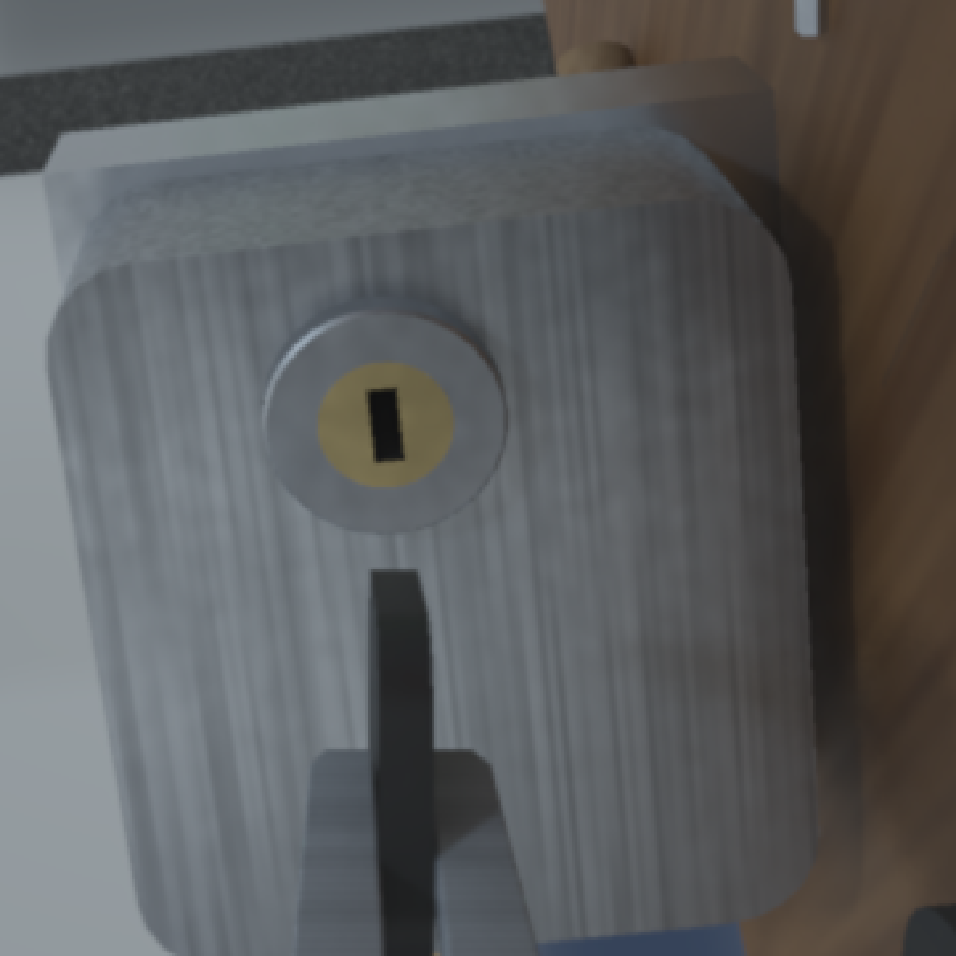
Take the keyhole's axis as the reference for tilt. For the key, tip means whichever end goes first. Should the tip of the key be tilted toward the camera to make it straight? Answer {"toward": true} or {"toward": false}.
{"toward": true}
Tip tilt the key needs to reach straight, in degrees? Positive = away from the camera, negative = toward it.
-18°
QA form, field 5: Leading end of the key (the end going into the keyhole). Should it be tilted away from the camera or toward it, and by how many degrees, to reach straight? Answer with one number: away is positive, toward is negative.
-18°
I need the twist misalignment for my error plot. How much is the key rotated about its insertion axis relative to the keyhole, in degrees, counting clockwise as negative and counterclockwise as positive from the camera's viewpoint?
-7°
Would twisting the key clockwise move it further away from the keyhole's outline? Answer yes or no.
Yes
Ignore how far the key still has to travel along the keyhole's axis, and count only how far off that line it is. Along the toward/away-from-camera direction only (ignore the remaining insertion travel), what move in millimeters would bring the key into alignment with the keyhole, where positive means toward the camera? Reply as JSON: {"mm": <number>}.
{"mm": 12.5}
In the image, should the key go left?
No
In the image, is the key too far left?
Yes
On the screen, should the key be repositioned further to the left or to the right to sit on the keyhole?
It should be repositioned further to the right.
